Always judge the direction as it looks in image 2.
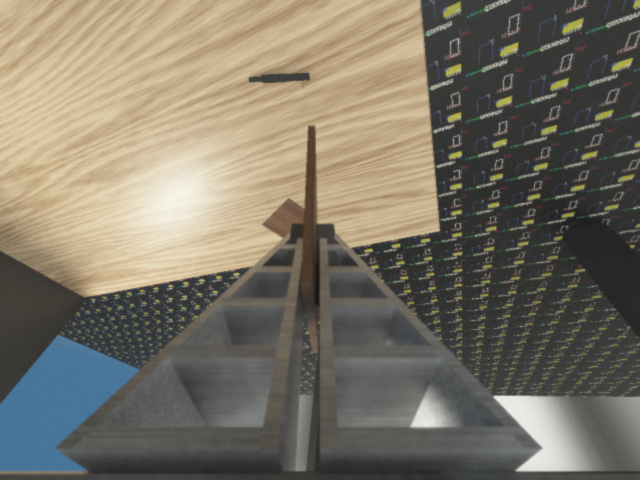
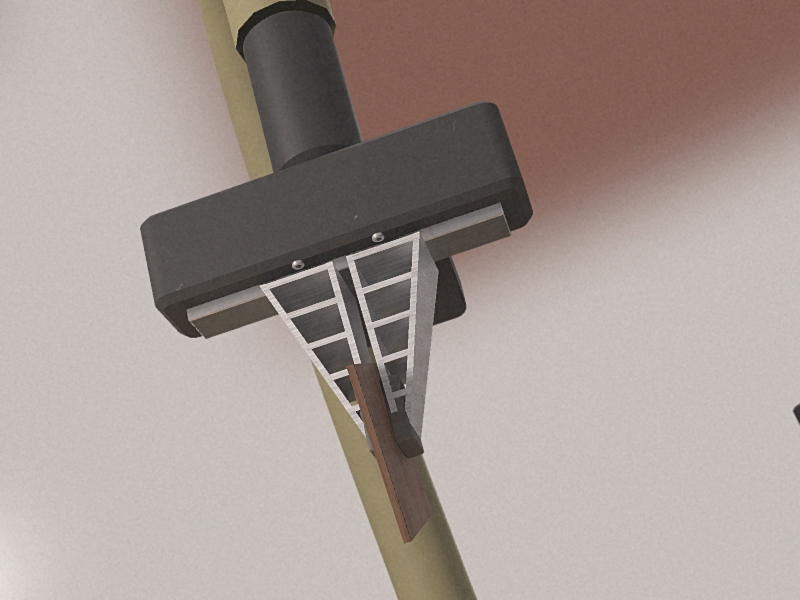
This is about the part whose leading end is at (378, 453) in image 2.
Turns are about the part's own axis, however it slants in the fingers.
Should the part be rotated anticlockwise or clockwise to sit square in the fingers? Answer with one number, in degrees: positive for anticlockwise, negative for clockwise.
0
